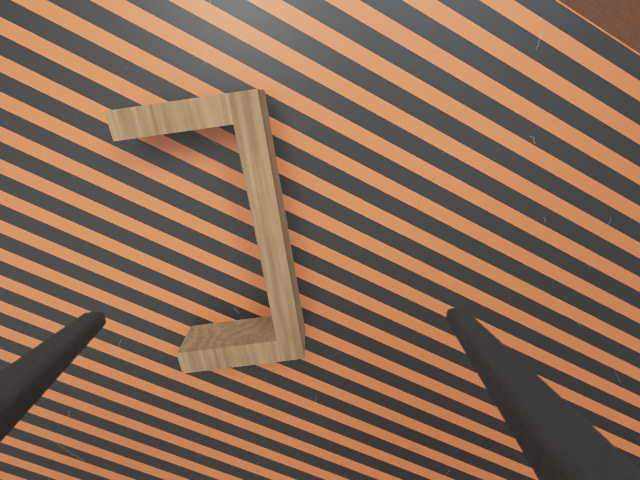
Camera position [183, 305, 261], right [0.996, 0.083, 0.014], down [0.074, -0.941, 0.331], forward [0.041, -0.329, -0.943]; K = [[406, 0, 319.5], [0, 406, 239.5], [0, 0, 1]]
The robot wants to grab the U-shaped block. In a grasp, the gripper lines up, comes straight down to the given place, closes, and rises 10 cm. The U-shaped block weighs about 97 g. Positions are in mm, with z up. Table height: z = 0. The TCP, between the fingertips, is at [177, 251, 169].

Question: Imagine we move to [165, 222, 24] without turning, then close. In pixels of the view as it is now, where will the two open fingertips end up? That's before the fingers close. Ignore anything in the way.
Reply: [203, 238] and [346, 237]

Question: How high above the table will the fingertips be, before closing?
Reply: 24 mm

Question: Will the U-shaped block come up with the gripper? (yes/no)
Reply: yes
